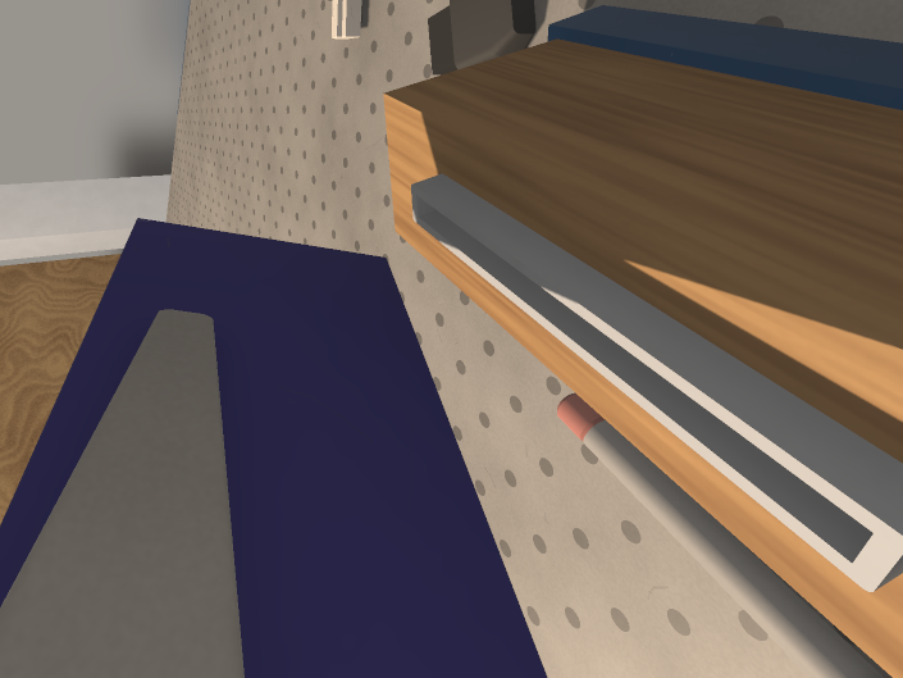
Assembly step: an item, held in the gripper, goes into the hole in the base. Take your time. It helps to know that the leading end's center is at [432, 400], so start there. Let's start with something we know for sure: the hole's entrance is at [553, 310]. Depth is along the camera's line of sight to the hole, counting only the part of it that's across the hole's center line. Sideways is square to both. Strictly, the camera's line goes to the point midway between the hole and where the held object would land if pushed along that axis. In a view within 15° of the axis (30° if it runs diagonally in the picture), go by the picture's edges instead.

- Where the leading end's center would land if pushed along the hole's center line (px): [546, 349]
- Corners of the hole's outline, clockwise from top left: [416, 195], [873, 533], [852, 563], [417, 216]
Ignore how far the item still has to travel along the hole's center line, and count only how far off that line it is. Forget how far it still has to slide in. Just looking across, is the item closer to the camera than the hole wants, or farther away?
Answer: farther away
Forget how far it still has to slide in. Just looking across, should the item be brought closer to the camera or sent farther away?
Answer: closer
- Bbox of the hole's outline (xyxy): [416, 195, 873, 563]
